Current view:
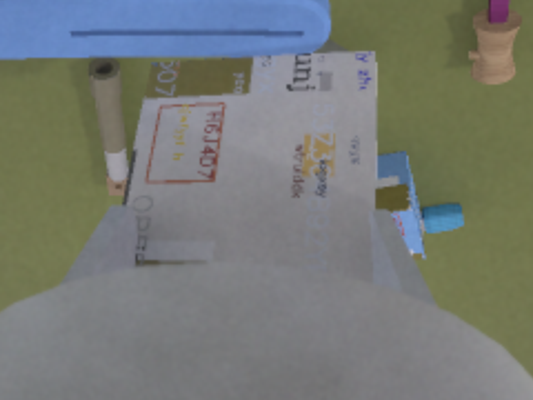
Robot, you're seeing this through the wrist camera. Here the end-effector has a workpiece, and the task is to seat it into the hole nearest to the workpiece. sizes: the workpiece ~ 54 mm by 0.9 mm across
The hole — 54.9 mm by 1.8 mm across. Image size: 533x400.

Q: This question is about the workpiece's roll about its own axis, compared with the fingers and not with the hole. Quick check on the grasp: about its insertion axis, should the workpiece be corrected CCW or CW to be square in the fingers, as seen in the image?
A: CW
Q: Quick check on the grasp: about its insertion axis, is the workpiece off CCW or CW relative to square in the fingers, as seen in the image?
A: CCW
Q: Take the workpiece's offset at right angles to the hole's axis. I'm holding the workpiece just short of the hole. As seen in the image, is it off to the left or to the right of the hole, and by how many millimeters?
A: To the right, 18.1 mm
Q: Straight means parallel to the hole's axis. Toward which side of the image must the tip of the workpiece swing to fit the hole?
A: Left
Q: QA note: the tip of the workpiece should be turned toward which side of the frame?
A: Left
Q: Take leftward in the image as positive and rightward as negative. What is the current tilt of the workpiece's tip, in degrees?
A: -3°
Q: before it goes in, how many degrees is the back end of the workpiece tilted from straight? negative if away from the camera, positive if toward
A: -7°
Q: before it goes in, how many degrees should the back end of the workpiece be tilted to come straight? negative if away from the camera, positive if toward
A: +7°
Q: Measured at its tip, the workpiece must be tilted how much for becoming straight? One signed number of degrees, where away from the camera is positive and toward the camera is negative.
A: +7°
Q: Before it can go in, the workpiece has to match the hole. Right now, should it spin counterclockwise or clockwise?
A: clockwise
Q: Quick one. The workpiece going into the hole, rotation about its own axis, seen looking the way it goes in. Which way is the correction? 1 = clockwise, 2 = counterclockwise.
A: 1
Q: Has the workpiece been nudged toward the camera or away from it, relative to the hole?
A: Away from it
